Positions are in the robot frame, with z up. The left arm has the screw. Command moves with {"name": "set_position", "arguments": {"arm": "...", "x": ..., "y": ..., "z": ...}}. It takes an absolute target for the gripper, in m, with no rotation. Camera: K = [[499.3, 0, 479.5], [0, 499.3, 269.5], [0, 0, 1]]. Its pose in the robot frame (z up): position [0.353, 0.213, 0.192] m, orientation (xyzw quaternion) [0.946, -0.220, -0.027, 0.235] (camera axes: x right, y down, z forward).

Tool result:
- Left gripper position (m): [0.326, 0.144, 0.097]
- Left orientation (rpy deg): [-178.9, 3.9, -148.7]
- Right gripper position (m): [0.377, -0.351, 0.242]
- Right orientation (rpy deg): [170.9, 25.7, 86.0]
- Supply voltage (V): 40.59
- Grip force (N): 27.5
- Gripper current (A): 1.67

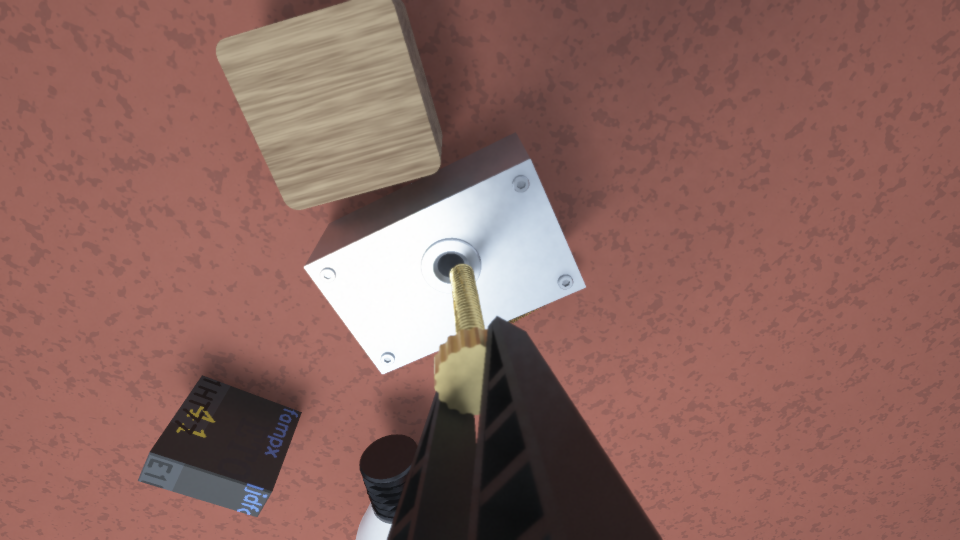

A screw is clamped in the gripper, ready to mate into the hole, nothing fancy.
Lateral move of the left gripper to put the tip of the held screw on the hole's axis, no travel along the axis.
{"name": "set_position", "arguments": {"arm": "left", "x": 0.324, "y": 0.148, "z": 0.097}}
